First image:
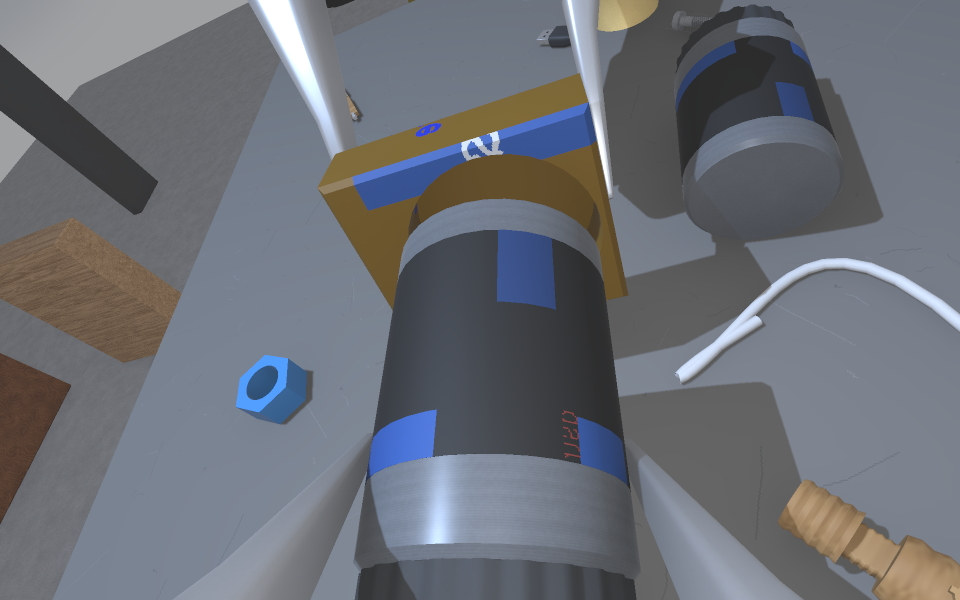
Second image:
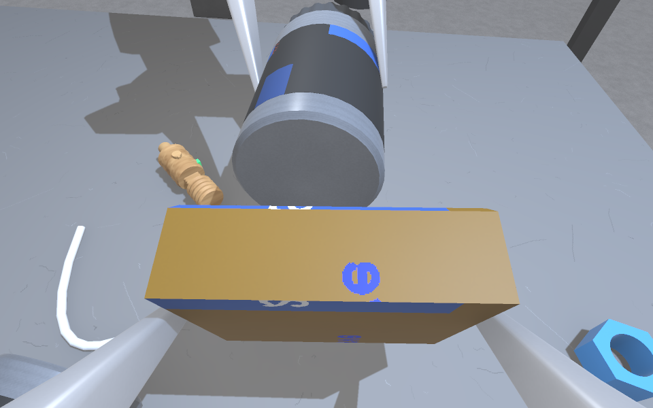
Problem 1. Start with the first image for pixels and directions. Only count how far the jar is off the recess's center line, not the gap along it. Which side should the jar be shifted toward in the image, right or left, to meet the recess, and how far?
Right, 1.4 mm
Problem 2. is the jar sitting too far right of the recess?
no
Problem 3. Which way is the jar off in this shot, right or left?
It's off to the left.
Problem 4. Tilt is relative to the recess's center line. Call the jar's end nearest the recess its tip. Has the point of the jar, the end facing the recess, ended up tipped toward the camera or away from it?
Toward the camera
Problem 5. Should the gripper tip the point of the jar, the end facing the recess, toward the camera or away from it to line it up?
Away from it
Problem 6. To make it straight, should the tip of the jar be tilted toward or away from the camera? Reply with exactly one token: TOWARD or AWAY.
AWAY
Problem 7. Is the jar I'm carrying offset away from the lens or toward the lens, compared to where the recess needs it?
It's offset toward the lens.
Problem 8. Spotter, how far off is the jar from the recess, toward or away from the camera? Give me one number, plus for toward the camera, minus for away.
+10.4 mm
